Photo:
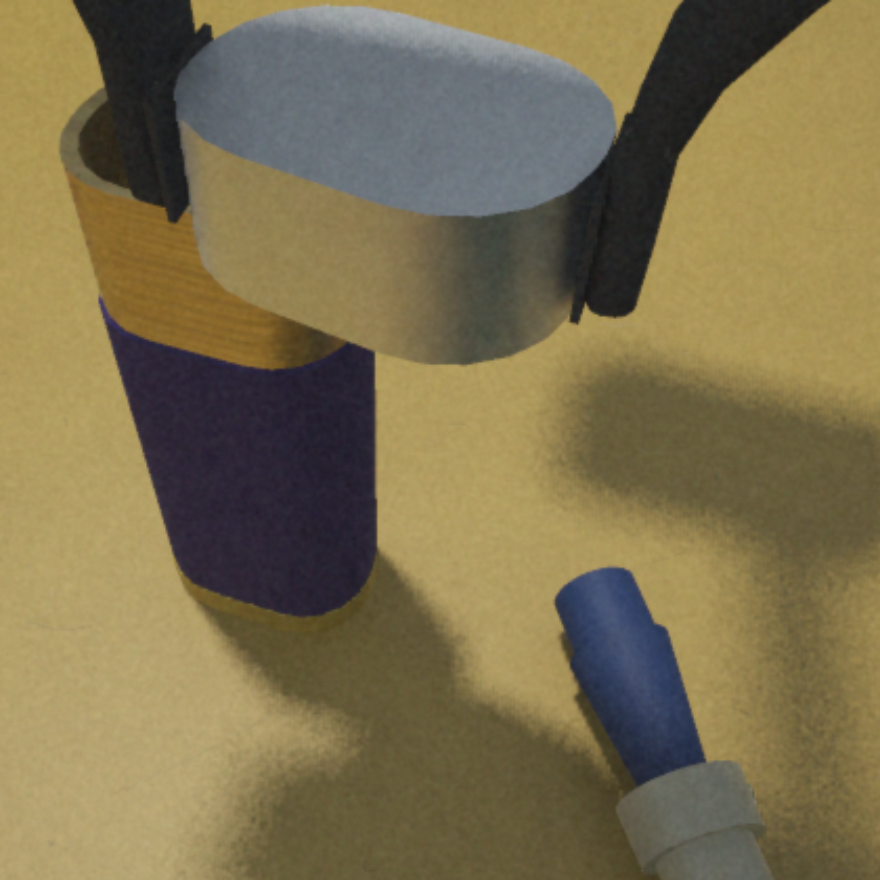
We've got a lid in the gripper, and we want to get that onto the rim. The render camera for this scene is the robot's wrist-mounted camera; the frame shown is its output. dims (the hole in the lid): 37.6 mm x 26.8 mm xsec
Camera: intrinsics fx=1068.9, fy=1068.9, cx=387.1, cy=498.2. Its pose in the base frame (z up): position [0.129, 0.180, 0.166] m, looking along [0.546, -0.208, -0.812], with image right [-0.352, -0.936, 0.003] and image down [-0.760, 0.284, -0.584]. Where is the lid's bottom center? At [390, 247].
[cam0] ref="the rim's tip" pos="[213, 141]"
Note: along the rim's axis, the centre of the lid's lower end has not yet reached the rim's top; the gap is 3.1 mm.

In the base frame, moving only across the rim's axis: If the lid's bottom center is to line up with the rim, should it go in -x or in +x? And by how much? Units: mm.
+x, 27 mm
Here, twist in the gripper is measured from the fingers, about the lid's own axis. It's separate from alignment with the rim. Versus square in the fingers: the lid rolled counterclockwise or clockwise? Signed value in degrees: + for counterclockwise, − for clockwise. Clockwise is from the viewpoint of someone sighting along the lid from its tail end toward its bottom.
-9
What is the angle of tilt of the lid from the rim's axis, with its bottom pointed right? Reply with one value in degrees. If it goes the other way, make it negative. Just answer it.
-1
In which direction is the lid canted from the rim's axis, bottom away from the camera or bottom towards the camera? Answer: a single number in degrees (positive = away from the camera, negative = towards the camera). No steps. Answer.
-4
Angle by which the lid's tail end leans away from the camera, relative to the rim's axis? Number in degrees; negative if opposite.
4
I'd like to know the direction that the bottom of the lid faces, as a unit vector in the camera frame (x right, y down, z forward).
[-0.01, 0.64, 0.77]
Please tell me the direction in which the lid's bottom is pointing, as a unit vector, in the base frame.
[-0.06, 0.03, -1.00]
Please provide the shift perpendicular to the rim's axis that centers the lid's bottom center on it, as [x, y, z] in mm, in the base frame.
[27.4, 11.3, 0.0]
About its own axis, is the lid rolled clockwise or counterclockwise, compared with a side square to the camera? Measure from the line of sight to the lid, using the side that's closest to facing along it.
Clockwise
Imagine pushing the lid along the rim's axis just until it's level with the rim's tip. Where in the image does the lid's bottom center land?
[390, 271]
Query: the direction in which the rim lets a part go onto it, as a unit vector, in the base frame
[0.00, 0.00, -1.00]
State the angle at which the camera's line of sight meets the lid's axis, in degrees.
53°
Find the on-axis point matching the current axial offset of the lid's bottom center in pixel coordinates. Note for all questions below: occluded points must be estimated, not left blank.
[210, 117]
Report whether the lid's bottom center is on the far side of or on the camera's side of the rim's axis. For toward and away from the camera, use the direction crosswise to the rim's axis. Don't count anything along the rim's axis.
Camera's side
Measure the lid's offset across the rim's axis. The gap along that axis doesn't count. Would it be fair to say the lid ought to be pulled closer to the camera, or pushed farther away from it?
pushed
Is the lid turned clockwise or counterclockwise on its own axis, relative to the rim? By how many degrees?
Clockwise, 9°
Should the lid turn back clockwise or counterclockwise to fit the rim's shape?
counterclockwise
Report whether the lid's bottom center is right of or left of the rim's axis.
Right
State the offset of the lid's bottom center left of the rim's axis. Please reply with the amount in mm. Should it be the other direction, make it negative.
-18
